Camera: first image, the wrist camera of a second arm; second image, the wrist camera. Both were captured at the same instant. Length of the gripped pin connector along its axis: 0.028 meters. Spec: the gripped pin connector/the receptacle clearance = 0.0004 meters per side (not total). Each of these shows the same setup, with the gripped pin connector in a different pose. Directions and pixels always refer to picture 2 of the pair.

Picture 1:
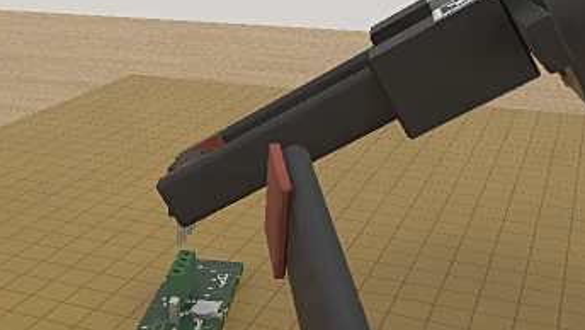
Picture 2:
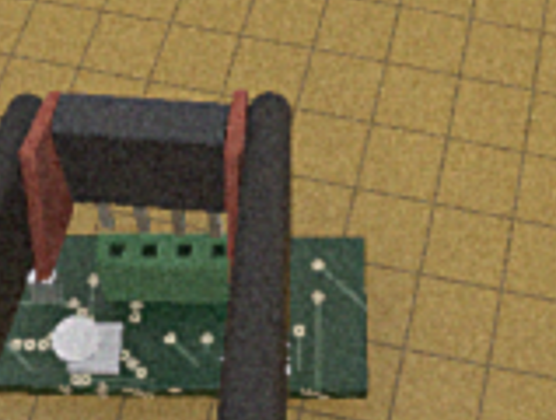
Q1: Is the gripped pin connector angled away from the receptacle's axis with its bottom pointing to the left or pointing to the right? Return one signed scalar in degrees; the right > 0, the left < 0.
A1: 0
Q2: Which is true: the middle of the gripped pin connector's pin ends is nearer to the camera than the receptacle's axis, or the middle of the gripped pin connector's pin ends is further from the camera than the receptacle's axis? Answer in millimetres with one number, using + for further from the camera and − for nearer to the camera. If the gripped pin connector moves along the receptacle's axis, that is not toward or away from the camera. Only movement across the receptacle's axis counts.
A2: -1.9
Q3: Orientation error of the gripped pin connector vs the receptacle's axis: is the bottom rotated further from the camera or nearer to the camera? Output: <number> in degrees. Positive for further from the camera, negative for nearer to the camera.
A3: 0
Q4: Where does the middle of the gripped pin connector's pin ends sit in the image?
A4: [162, 229]
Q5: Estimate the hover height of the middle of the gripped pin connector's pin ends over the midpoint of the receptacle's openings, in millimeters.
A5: 9.4 mm

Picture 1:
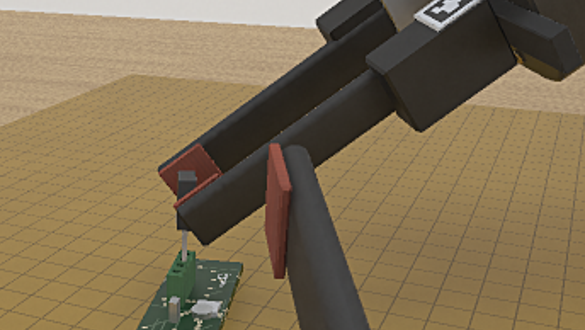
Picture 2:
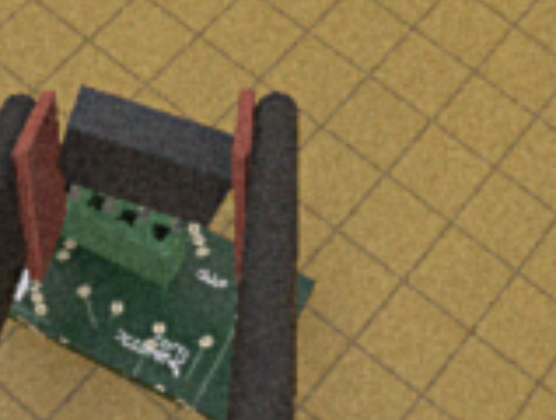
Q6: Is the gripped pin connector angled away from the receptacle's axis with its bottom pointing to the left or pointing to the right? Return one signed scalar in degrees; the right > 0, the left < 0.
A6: -8
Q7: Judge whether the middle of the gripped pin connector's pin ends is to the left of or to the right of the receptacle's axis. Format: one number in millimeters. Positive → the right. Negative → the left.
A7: 1.8
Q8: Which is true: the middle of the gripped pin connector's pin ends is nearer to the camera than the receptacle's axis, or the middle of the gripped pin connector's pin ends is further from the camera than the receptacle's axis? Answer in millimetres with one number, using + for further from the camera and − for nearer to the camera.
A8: -1.5
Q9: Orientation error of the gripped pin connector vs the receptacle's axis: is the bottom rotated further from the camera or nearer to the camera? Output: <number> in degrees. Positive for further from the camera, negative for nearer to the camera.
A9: 6
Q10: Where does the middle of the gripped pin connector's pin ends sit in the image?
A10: [125, 211]
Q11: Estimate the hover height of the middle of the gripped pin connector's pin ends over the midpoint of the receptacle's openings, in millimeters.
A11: 1.6 mm

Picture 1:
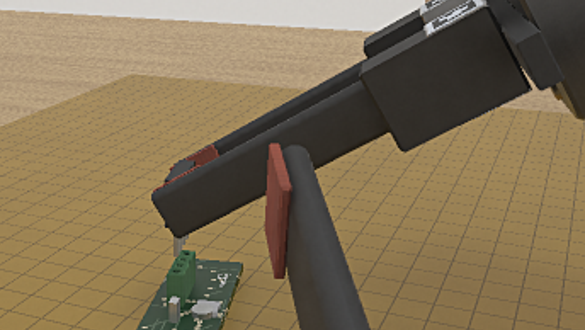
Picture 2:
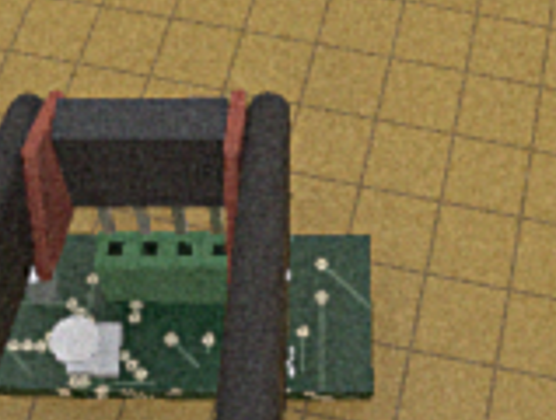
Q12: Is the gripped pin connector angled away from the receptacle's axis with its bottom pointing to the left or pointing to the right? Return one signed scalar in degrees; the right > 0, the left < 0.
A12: 0
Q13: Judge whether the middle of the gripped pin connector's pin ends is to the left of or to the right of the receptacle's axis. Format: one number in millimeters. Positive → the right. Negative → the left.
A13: 0.0
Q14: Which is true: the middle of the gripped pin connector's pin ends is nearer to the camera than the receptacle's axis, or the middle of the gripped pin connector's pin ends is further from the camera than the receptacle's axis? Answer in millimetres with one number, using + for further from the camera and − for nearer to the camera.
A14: 0.0
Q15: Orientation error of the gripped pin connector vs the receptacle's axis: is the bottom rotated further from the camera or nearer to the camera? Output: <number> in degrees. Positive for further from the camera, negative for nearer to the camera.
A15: 0
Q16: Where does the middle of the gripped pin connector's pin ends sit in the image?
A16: [163, 229]
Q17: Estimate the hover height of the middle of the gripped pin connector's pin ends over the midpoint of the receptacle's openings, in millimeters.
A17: 5.6 mm
